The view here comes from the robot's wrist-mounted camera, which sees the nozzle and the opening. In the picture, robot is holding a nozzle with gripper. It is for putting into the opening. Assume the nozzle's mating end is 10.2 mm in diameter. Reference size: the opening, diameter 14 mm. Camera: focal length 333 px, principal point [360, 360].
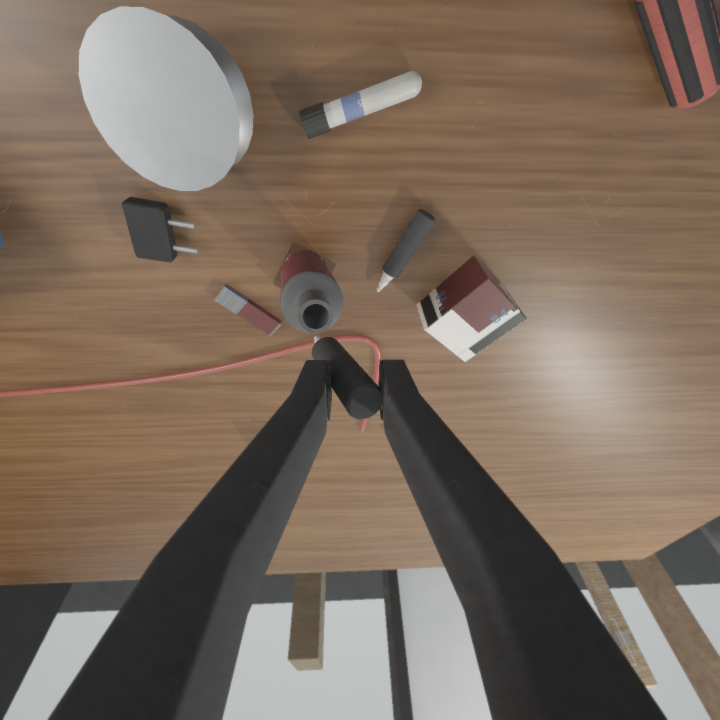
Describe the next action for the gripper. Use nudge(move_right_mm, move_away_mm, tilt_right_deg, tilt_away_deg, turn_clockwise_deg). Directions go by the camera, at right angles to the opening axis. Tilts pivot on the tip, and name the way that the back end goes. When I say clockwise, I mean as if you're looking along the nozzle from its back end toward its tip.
nudge(2.6, -11.6, -10, -1, 0)

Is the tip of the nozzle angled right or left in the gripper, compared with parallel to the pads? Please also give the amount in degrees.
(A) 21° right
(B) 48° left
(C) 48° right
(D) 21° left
D
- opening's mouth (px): [315, 316]
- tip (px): [315, 337]
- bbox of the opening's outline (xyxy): [302, 303, 328, 328]
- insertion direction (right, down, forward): [-0.20, -0.44, 0.88]
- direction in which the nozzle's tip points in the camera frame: [-0.37, -0.40, 0.84]
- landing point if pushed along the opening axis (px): [315, 337]
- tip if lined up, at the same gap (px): [315, 316]
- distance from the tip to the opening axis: 11.9 mm
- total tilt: 11°
